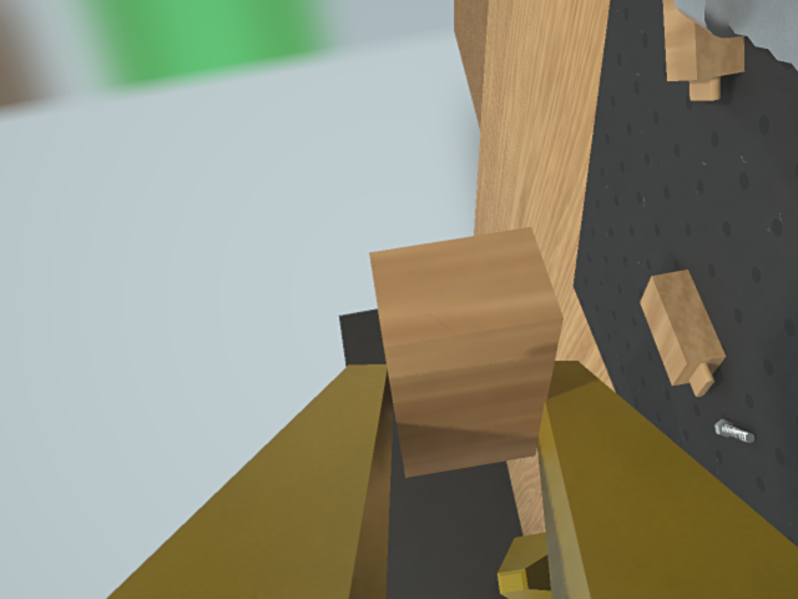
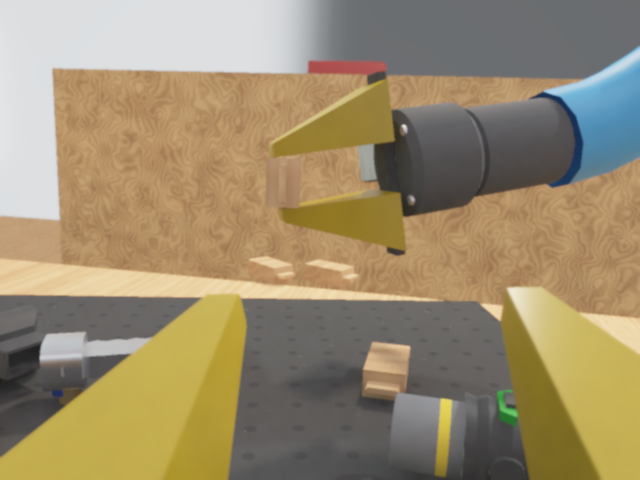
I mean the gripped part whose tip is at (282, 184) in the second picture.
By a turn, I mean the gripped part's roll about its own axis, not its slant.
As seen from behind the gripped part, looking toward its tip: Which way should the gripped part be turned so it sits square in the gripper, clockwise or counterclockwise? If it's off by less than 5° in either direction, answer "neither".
clockwise

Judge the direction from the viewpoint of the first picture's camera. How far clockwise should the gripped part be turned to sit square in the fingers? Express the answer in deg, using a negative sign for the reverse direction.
+10

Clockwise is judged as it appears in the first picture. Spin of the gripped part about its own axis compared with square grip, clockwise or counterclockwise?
counterclockwise

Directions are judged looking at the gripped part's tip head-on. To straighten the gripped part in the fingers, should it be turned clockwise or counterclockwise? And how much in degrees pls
counterclockwise, 10°
